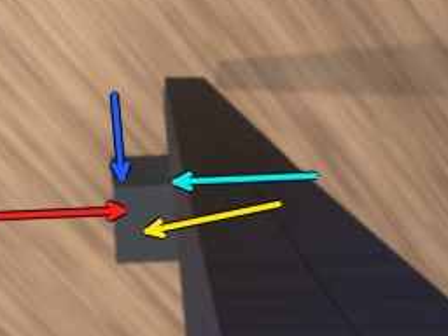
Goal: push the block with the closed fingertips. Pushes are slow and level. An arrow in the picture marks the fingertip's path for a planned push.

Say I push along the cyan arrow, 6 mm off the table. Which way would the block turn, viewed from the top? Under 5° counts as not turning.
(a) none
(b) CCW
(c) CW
b
